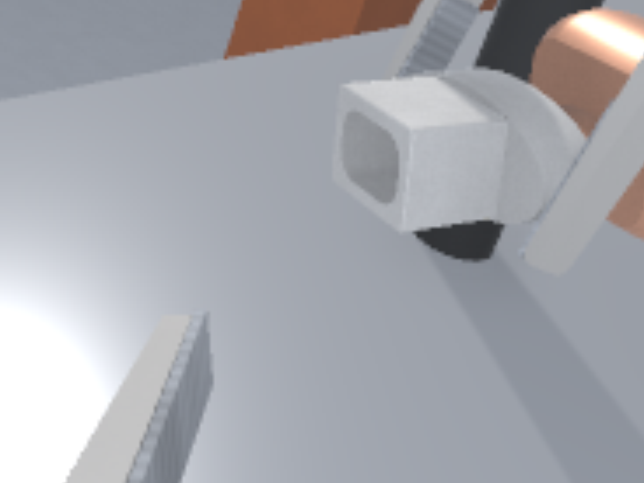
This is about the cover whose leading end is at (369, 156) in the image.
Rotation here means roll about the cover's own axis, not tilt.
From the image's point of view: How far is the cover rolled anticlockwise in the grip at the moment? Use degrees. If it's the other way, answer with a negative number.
5
